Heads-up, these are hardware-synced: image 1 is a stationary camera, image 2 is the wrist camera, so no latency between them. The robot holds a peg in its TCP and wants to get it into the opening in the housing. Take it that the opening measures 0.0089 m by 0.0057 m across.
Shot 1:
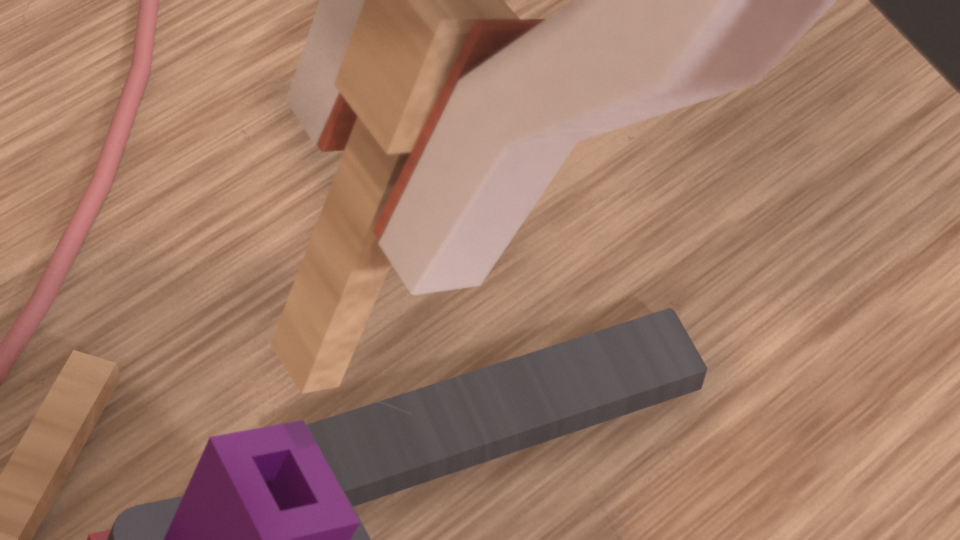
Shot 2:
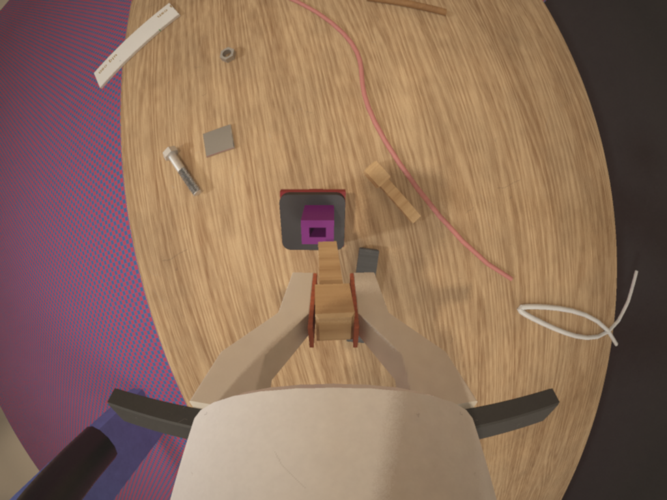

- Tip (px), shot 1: (304, 365)
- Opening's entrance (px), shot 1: (285, 479)
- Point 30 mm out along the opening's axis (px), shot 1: (364, 323)
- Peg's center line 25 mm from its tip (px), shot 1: (366, 213)
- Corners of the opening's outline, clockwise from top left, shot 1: (251, 456), (289, 449), (318, 502), (280, 511)
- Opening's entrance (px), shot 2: (317, 232)
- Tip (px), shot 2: (327, 246)
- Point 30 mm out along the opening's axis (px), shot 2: (314, 262)
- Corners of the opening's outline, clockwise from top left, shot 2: (309, 227), (325, 227), (325, 237), (309, 237)
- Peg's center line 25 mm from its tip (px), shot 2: (330, 275)
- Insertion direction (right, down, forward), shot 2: [0.00, -0.49, 0.87]
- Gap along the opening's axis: 0.0162 m
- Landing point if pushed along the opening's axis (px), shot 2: (327, 231)
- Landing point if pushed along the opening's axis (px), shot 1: (264, 447)
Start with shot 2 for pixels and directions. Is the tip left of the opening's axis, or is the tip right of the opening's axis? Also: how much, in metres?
0.0055 m right
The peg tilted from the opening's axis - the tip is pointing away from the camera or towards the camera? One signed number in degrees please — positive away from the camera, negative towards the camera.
0.9
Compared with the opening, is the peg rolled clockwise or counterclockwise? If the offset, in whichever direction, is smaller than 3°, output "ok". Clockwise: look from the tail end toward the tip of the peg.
ok
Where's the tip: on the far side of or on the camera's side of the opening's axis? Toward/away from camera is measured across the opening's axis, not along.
Camera's side
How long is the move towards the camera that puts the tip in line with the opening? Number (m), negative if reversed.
-0.0008
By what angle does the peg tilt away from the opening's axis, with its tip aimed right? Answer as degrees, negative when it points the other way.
-3.5
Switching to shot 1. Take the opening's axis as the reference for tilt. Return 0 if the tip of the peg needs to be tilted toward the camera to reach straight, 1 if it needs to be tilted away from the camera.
1
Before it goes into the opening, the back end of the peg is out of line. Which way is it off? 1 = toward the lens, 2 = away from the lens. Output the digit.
2
